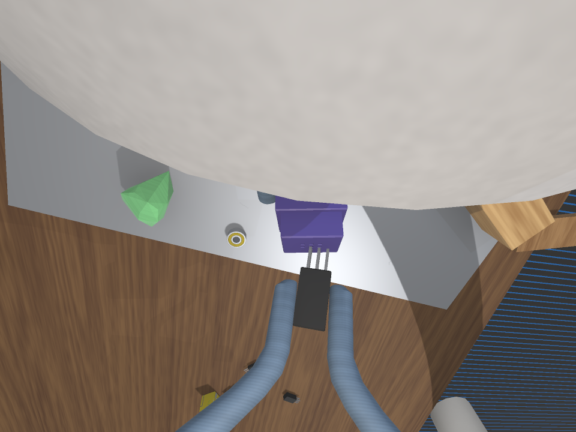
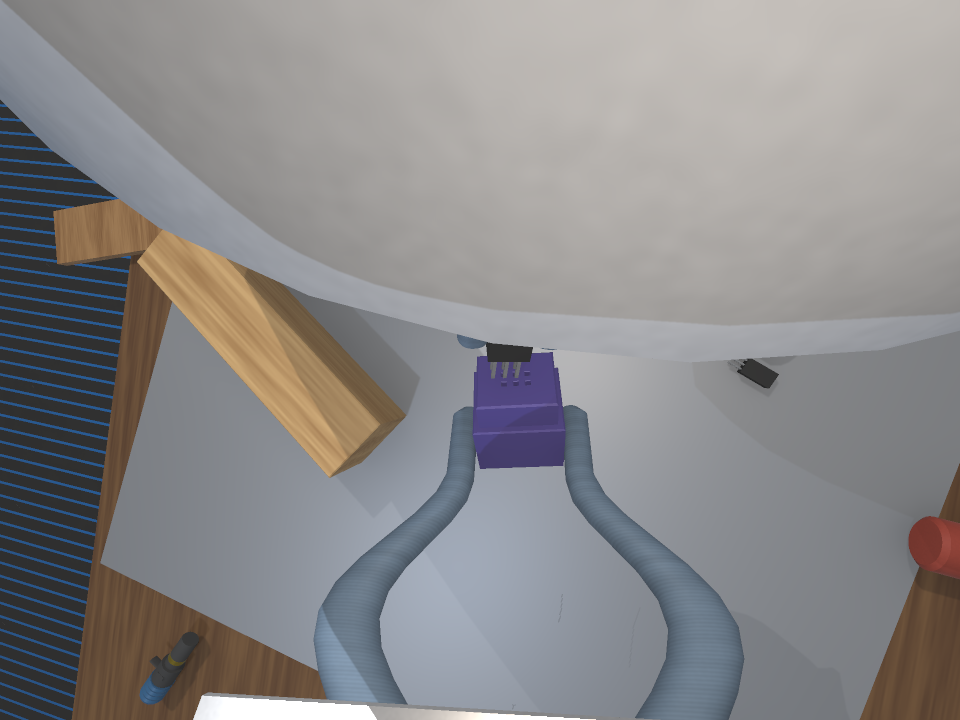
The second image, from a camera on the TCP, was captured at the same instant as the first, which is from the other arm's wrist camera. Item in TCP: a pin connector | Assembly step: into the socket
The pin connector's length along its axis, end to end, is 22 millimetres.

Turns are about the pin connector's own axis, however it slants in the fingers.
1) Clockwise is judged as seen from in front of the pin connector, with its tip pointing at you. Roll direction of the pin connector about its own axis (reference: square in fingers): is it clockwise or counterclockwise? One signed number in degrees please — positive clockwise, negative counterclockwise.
4
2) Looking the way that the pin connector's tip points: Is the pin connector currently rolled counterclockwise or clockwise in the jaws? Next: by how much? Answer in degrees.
Counterclockwise, 4°
